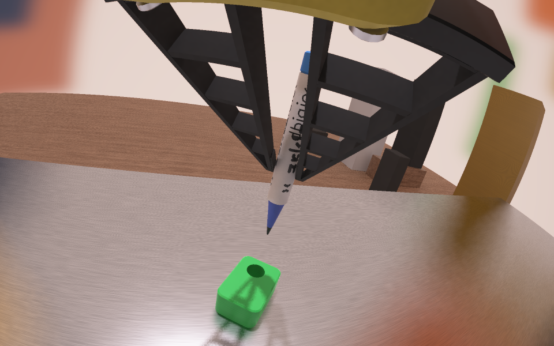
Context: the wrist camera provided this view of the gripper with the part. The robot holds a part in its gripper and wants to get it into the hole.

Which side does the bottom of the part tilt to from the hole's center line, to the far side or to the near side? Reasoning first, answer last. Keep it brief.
Bottom at (267, 234)
50 mm back along its center line: (284, 173)
If it were straight, that would be at (285, 171)
The difference has a component of 2.1 px to the near side
At about 0.6 px/mm, that's 2.1 / 0.6 = 3.5 mm
Its back end leans asin(3.5 / 50) = 4° that way, so its bottom points to the far side
So: Far side
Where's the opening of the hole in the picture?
(255, 270)
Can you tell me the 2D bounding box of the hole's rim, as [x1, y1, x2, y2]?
[246, 264, 264, 277]
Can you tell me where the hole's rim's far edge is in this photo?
(257, 264)
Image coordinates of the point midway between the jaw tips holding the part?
(285, 171)
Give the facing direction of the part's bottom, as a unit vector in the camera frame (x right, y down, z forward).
[-0.23, 0.87, 0.44]
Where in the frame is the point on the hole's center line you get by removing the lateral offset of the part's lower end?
(266, 232)
